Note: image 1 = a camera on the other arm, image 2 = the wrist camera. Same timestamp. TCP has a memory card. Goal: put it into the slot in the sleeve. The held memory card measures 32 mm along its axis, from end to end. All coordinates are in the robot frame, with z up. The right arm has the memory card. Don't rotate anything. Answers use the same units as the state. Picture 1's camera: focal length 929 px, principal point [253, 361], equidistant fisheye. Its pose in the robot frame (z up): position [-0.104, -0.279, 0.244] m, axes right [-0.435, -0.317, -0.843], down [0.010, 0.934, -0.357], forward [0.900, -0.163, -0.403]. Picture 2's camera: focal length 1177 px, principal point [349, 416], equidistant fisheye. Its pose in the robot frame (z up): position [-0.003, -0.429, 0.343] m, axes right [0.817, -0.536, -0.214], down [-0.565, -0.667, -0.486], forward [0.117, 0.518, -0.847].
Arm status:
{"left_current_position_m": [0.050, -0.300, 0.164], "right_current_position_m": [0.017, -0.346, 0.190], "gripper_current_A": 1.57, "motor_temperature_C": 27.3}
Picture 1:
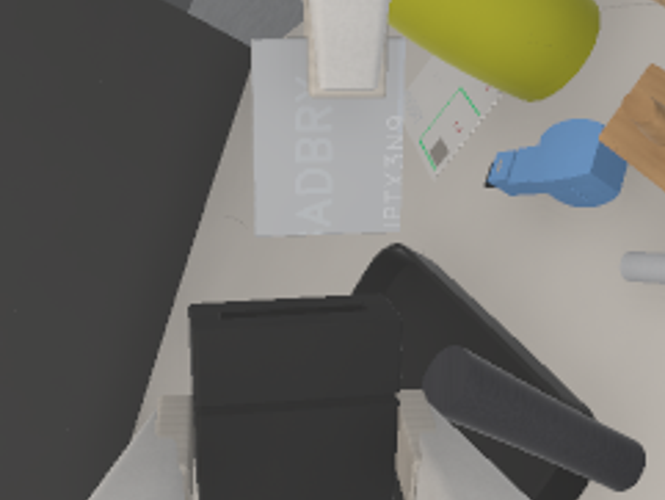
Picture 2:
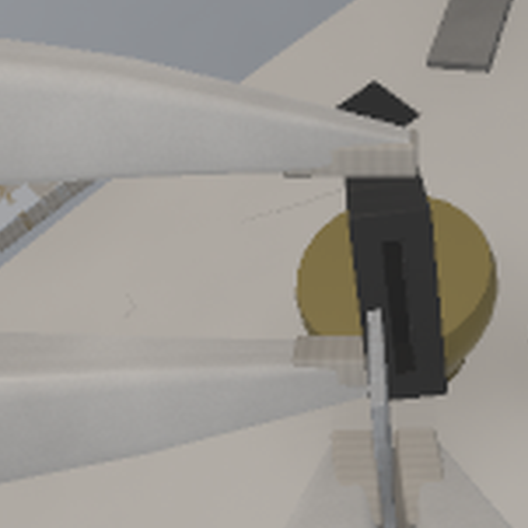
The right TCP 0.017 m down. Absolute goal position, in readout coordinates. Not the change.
[0.017, -0.346, 0.173]
